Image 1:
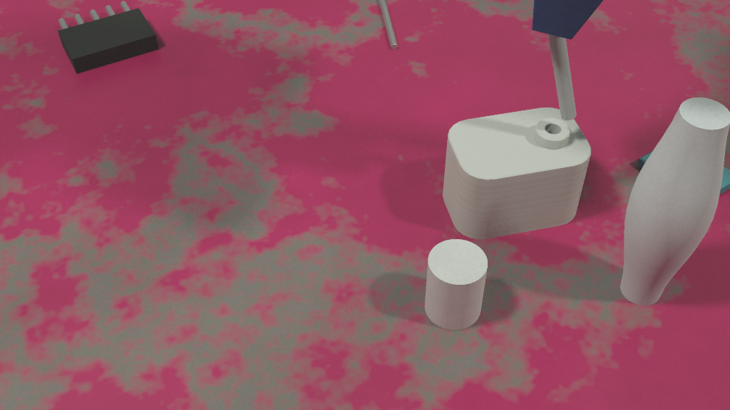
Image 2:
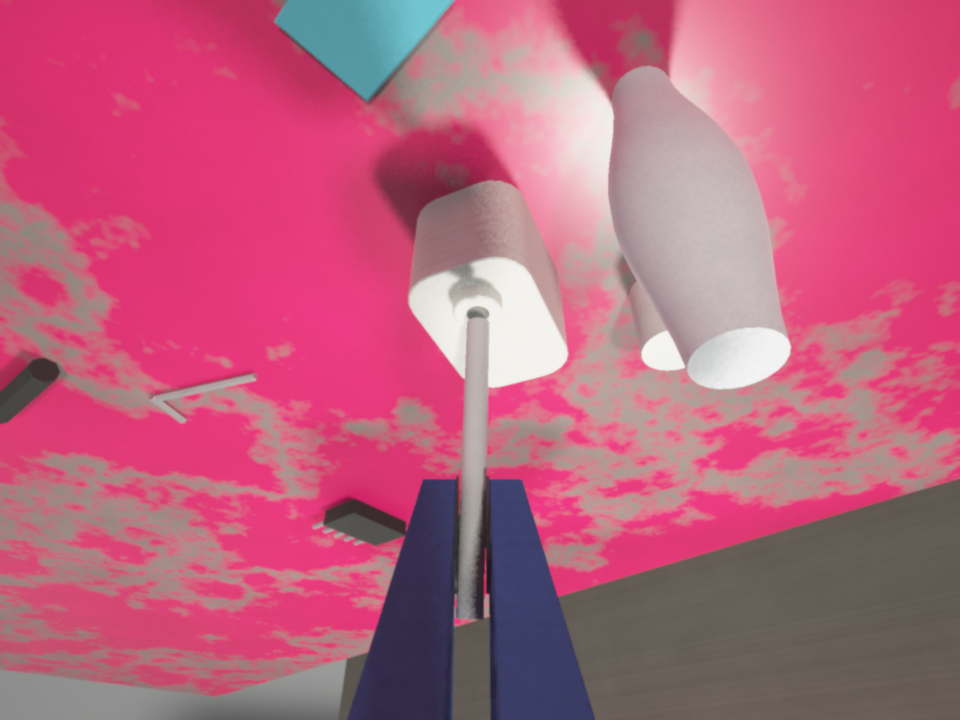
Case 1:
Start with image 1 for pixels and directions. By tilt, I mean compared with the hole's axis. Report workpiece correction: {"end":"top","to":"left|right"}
{"end":"top","to":"right"}
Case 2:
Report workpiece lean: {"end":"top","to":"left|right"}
{"end":"top","to":"left"}
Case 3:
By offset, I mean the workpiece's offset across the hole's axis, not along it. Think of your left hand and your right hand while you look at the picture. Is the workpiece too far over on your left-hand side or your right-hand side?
It's too far over on the right-hand side.
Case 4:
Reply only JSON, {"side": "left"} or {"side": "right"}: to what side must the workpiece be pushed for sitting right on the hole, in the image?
{"side": "left"}
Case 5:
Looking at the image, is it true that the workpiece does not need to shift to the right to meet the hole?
Yes
